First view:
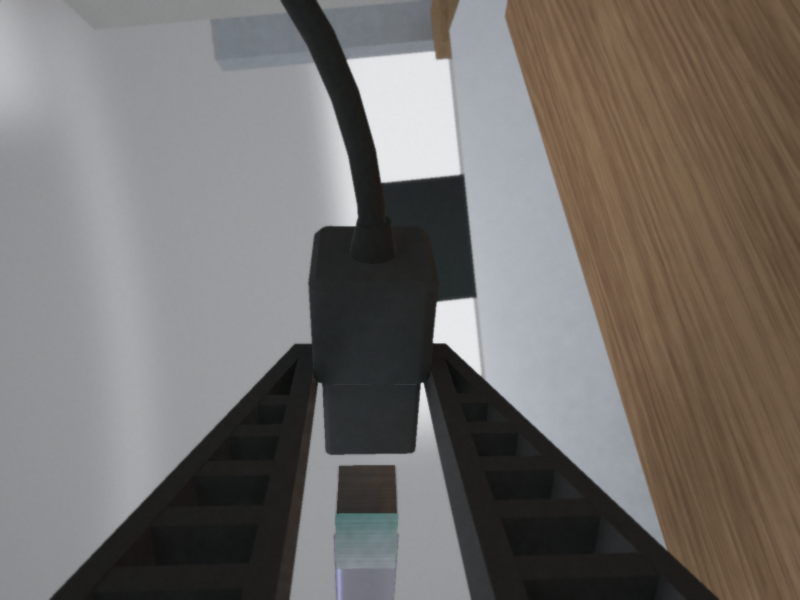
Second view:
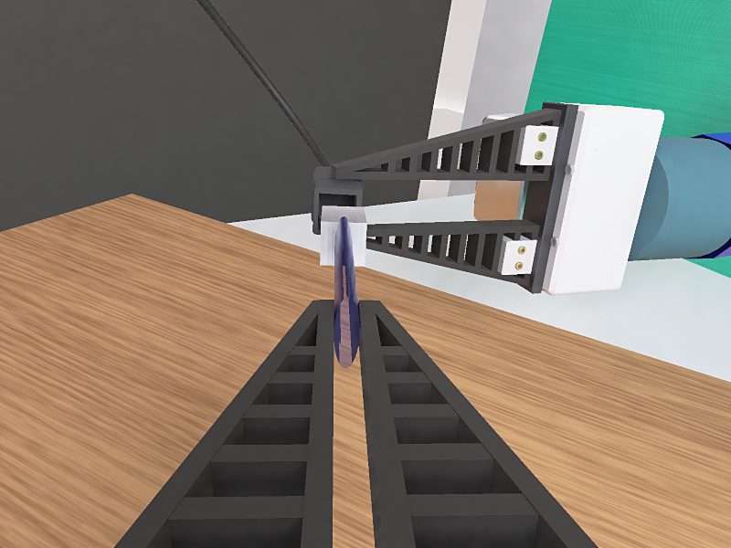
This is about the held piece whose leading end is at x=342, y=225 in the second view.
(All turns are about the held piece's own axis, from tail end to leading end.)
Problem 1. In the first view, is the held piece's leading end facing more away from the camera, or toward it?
Toward
